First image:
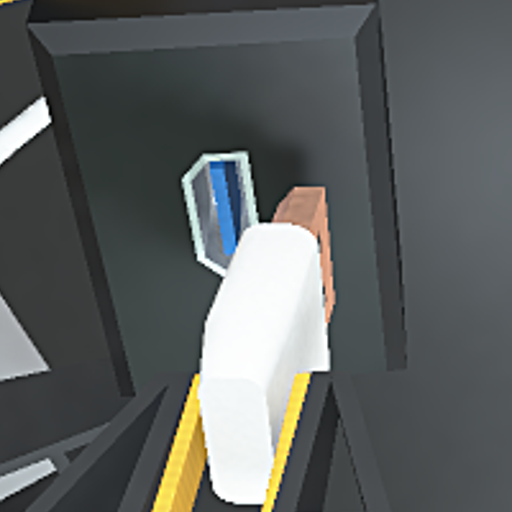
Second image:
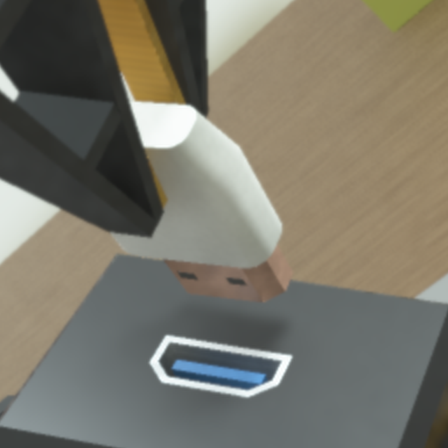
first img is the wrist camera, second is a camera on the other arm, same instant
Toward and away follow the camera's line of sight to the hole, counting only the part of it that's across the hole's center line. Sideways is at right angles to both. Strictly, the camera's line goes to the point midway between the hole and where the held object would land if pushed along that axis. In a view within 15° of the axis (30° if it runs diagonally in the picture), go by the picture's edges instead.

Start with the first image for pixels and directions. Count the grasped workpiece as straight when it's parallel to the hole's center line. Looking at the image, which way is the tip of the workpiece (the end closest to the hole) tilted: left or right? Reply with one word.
right
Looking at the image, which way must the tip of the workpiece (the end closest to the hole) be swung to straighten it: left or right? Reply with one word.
left
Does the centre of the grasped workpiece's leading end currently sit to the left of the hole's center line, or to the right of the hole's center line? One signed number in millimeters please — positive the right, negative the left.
8
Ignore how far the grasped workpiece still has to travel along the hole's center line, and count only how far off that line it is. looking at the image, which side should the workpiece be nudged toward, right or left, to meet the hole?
left
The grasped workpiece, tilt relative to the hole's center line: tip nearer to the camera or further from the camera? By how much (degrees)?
2.9° further
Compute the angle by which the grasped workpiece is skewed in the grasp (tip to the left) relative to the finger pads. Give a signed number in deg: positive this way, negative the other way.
0.0
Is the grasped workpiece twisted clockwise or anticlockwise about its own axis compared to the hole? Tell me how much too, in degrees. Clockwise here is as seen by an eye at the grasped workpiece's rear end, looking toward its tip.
0.8° clockwise
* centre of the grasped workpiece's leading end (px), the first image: (307, 243)
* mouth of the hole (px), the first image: (223, 217)
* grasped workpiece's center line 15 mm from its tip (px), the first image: (272, 342)
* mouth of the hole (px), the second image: (216, 367)
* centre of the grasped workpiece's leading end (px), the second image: (233, 283)
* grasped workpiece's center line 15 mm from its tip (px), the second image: (180, 204)
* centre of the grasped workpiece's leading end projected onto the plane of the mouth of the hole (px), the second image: (243, 314)
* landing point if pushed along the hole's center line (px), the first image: (307, 208)
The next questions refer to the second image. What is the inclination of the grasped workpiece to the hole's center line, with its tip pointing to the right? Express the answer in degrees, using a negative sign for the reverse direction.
9.9
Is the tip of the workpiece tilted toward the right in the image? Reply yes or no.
yes
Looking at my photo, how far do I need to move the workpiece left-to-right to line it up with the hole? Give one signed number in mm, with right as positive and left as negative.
-5 mm
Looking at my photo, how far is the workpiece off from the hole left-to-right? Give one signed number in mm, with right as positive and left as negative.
+5 mm
